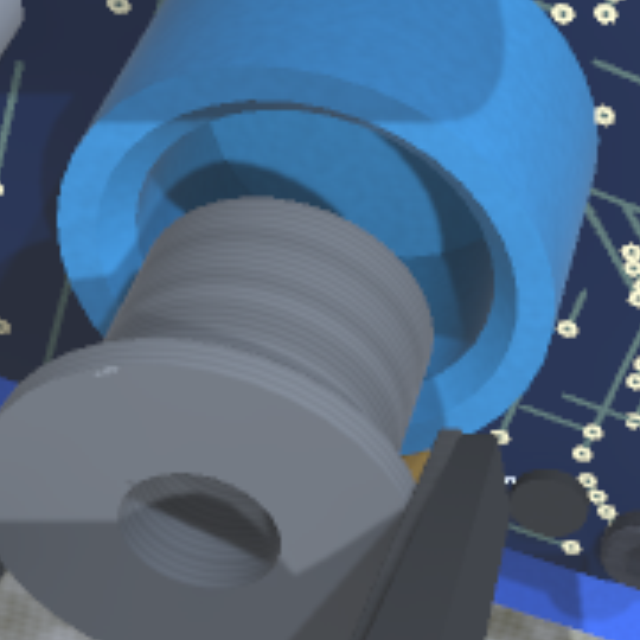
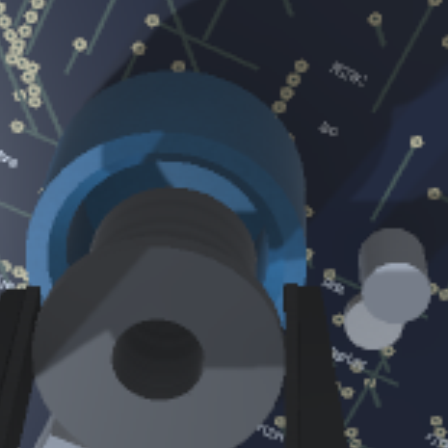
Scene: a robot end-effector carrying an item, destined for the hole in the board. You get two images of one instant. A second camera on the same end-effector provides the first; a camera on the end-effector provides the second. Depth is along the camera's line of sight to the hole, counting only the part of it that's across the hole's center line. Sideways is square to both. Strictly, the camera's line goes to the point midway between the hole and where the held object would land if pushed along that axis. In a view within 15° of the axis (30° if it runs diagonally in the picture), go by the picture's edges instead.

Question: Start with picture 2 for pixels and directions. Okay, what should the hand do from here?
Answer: It's lined up and straight, so slide it straight in.
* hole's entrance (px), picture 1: (310, 276)
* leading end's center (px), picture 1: (288, 315)
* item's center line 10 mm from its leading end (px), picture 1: (240, 433)
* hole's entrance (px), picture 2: (166, 261)
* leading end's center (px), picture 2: (173, 262)
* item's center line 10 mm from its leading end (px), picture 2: (165, 315)
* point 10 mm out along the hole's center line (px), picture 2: (158, 313)
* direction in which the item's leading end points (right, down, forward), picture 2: [0.01, -0.36, 0.93]
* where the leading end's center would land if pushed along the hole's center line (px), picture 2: (174, 252)
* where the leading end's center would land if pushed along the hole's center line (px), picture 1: (298, 291)

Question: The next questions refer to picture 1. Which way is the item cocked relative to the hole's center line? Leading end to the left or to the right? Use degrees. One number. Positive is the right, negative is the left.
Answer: -0.2
